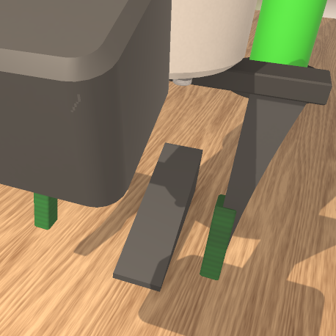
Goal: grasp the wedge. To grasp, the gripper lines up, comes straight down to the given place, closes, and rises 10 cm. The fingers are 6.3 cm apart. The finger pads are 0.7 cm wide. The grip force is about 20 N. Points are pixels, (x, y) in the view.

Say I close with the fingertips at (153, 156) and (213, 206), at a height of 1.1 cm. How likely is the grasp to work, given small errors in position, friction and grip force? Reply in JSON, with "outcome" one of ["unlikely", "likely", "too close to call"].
{"outcome": "too close to call"}
